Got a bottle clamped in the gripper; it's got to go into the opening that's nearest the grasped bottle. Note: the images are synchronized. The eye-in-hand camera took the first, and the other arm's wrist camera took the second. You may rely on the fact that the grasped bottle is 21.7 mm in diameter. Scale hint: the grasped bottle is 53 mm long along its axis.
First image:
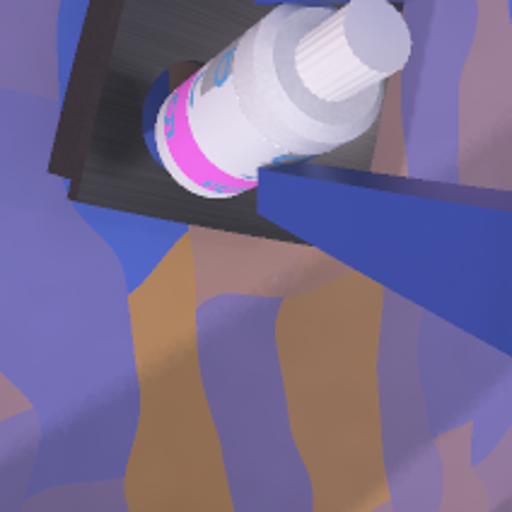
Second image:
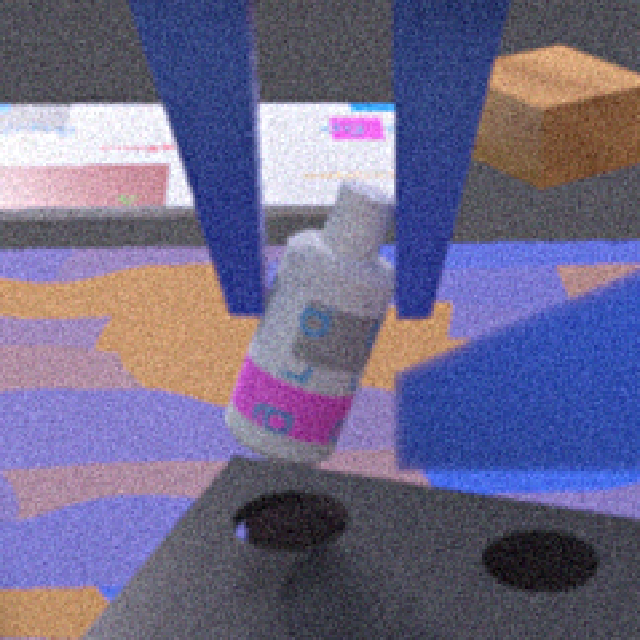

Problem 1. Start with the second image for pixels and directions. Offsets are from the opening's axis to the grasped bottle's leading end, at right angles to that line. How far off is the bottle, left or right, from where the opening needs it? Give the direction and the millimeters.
2 mm left
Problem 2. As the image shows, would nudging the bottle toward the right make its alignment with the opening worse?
No
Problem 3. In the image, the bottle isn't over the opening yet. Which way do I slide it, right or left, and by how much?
Right, 2 mm
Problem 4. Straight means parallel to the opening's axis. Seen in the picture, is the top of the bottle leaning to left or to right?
right
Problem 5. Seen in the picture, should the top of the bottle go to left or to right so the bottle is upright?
left
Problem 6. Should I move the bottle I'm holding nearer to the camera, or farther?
I should move it nearer.
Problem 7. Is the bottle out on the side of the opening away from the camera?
Yes
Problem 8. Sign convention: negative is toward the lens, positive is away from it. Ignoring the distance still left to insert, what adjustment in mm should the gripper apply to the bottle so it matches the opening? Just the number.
-6
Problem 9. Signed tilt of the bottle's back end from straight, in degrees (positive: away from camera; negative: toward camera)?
+7°
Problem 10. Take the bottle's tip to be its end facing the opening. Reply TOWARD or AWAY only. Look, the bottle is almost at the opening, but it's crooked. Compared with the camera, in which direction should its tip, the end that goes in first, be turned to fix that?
AWAY
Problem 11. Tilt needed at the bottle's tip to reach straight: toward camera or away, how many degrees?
Away, 7°
